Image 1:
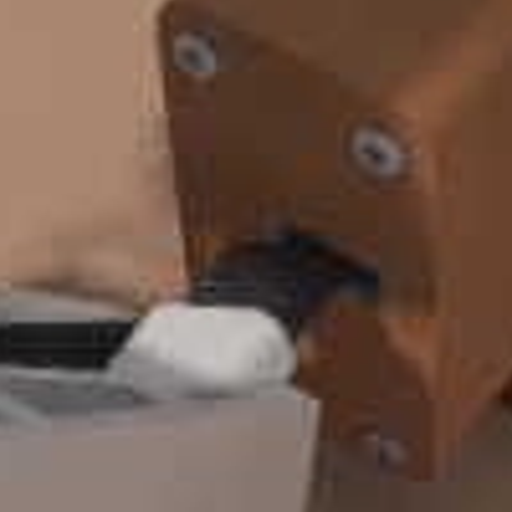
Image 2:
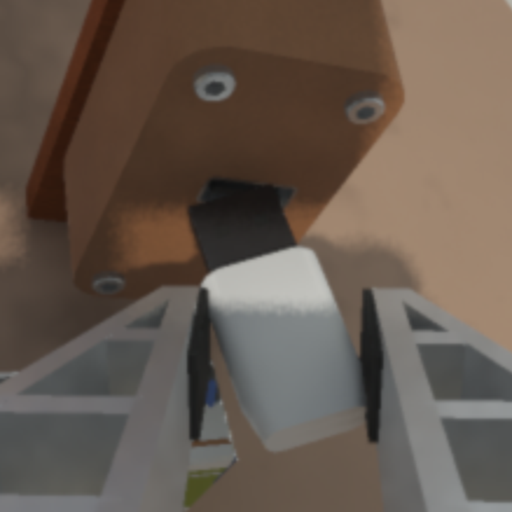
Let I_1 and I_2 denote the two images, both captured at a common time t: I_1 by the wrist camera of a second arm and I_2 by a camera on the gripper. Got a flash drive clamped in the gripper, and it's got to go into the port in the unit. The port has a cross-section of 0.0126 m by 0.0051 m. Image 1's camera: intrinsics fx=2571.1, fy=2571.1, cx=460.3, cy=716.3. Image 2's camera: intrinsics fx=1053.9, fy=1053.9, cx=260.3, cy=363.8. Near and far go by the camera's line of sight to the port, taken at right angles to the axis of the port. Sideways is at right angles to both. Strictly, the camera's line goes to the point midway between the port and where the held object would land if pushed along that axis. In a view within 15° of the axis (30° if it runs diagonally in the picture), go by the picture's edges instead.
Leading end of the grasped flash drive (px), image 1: [286, 259]
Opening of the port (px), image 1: [327, 261]
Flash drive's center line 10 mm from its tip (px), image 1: [236, 323]
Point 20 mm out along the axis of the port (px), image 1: [204, 400]
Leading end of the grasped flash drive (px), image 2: [230, 204]
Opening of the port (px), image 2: [247, 194]
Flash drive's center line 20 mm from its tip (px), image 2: [276, 322]
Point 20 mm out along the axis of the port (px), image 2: [268, 320]
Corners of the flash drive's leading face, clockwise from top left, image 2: [187, 205], [272, 182], [273, 202], [190, 225]
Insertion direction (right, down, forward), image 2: [-0.14, -0.90, 0.42]
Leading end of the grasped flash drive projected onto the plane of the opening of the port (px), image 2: [228, 189]
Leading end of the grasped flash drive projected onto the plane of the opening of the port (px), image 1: [301, 243]
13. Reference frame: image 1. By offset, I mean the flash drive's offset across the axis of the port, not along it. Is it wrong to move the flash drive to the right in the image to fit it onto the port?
No
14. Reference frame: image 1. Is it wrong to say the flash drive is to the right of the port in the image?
Yes
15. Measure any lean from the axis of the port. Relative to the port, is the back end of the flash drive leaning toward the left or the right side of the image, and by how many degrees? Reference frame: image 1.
Toward the right side, 3 degrees
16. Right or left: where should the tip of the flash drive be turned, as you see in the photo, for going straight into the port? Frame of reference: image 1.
right
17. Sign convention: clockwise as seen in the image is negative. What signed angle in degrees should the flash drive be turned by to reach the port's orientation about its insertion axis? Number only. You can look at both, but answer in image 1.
-24
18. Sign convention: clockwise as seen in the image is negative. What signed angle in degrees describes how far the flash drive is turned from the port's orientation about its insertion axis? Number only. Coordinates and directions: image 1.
24
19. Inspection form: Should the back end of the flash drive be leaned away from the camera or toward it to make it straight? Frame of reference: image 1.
The back end should be leaned 10° away from the camera.
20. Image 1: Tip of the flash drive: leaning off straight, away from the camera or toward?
Away
